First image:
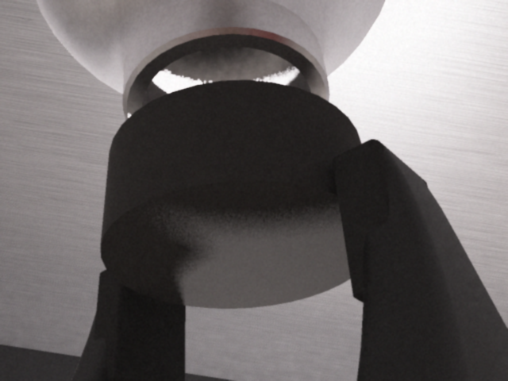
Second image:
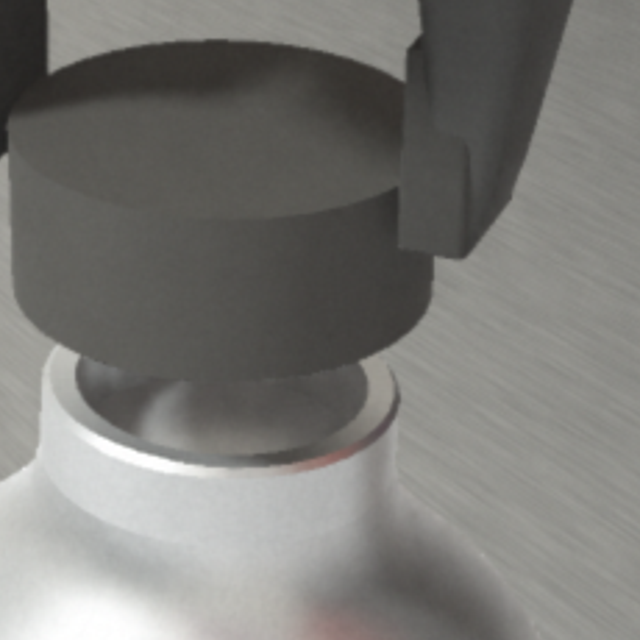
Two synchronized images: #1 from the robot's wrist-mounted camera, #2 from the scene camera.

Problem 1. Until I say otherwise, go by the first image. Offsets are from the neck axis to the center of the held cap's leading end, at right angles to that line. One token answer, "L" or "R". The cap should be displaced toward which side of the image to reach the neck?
L
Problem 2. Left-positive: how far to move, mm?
0.8 mm
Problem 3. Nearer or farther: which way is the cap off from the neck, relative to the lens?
Farther
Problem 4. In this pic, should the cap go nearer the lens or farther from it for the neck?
Nearer
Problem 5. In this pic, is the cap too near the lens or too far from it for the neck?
Too far
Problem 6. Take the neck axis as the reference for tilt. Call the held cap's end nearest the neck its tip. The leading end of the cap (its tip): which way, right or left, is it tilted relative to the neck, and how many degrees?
Right, 2.1°
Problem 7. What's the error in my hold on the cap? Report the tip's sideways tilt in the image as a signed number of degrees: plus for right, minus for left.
2.1°
